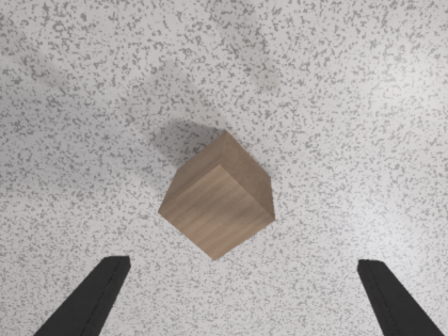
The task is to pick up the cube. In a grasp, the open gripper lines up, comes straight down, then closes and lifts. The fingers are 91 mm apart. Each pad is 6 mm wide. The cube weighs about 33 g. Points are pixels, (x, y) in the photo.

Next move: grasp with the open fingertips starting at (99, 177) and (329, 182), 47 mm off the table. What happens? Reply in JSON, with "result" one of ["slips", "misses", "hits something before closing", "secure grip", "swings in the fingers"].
{"result": "misses"}
